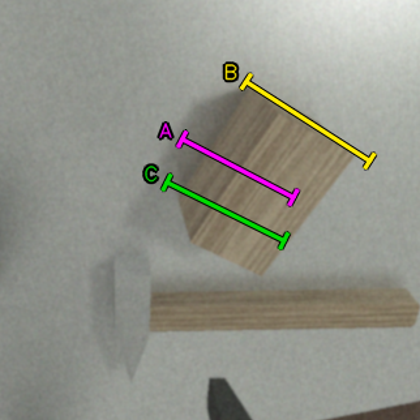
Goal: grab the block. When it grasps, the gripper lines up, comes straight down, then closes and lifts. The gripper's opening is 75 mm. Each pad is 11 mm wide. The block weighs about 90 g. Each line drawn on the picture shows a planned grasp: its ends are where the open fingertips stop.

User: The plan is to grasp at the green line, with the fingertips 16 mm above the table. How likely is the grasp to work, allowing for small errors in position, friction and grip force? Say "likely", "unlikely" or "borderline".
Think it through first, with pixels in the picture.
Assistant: Open fingertips: (166, 182) and (284, 240)
Way in: clear.
The fingers overlap it by 33 mm from their tips.
Width at the pads: 41 mm
Once gripped, the pads press on it head-on.
Weight: about 90 g
Center of mass: (257, 179), 25 mm horizontally from the middle of where it's gripped
The pads can hold that.
Answer: likely
